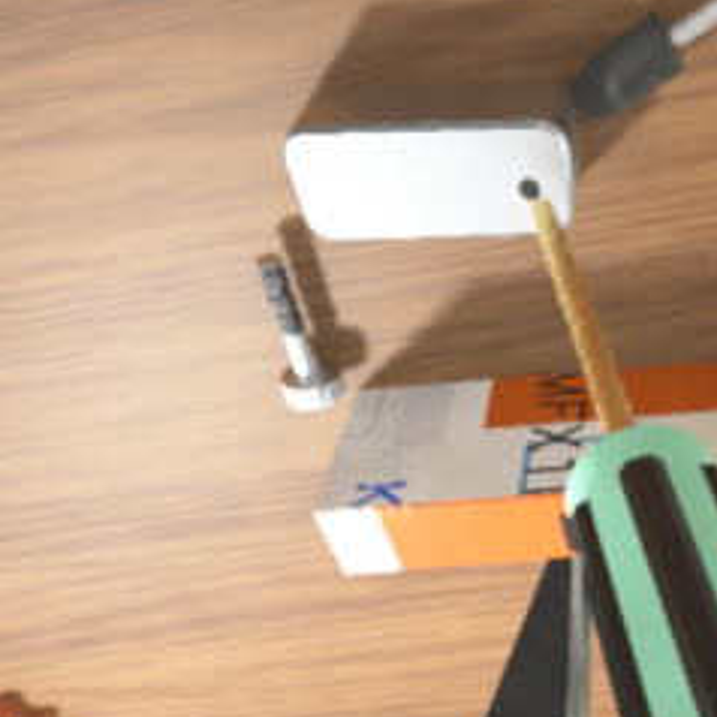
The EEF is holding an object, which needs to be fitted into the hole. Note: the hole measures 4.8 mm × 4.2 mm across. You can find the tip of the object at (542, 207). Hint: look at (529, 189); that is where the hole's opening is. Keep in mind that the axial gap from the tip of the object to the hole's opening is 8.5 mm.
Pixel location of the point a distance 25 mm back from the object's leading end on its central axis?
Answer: (565, 272)
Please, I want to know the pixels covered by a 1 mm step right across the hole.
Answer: 5.4
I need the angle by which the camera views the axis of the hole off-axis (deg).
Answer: 25
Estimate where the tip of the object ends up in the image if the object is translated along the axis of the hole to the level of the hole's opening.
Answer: (545, 187)
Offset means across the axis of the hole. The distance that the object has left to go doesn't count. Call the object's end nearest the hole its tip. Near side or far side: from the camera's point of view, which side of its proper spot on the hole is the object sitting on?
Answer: Near side
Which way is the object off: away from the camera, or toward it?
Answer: toward
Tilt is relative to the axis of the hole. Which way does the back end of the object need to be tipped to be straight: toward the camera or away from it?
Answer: The back end needs to be tipped away from the camera.
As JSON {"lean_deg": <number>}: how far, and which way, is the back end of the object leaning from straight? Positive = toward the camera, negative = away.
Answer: {"lean_deg": 5}
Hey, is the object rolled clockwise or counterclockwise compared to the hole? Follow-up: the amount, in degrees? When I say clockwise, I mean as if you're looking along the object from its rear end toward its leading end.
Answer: Can't tell exactly from this view: somewhere between 17° clockwise and 14° counterclockwise. A closer look or another angle would help.
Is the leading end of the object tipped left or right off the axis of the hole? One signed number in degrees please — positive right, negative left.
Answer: -13
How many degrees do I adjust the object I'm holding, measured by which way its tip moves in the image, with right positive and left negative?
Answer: 13°
